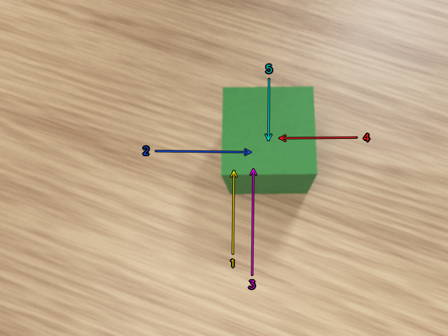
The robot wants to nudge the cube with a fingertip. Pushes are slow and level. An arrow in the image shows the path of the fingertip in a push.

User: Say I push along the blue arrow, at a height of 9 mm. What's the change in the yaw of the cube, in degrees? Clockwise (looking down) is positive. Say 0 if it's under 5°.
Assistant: 0
